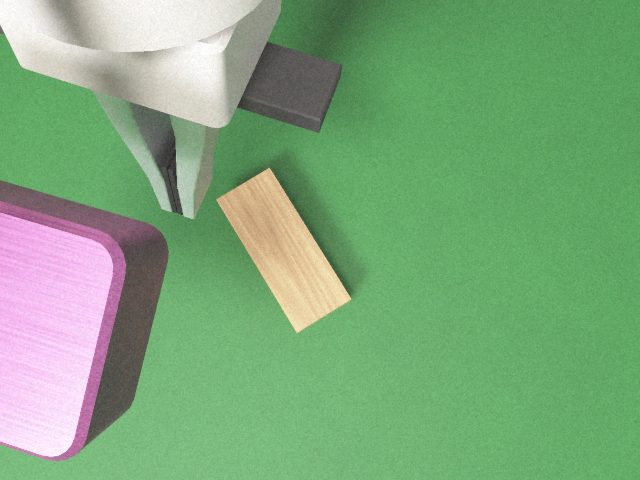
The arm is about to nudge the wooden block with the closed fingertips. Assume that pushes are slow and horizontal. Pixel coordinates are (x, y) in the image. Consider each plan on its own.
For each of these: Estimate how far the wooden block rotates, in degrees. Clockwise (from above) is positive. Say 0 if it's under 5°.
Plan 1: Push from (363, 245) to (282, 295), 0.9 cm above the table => 44
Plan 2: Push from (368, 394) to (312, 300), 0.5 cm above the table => 0
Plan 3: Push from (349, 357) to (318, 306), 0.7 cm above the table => 0
